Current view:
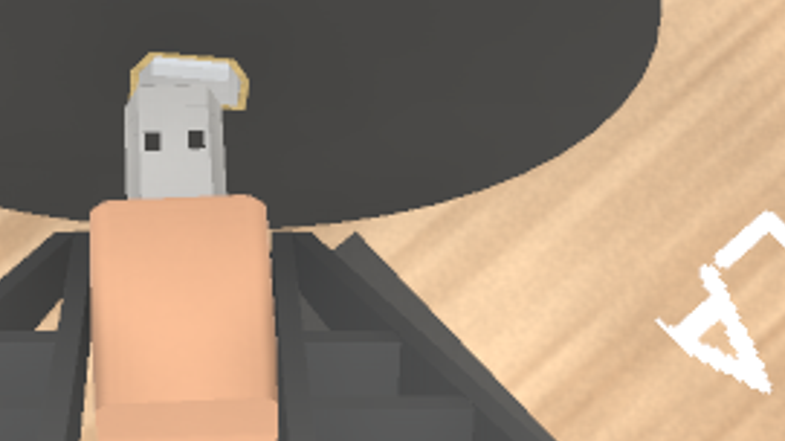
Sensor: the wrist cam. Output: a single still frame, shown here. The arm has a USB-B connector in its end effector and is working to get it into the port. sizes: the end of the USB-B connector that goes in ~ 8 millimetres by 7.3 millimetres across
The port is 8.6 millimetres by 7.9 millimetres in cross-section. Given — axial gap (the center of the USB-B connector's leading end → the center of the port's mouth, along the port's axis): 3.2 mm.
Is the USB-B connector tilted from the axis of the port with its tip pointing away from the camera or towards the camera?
away
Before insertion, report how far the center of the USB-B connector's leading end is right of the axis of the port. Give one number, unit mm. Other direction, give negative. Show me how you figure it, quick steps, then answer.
Tip at (172, 110), port at (189, 80)
Gap along the axis ≈ 3.2 mm
Pushed straight in, it lands at (175, 75)
Its miss has a component of 14.4 px left
Scale that way ≈ 11.99 px/mm
Offset = 14.4 / 11.99 = 1.2 mm
Answer: -1.2
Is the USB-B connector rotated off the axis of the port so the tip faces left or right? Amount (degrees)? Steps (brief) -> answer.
Tip at (172, 110)
20 mm back along its center line: (182, 318)
If it were straight, that would be at (153, 338)
The difference has a component of 27.0 px right
At about 12.77 px/mm, that's 27.0 / 12.77 = 2.1 mm
Its back end leans asin(2.1 / 20) = 6° that way, so its tip points left
Answer: 6° left
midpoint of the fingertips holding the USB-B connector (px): (183, 255)
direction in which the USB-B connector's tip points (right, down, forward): [-0.05, -0.86, 0.52]
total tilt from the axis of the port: 13°
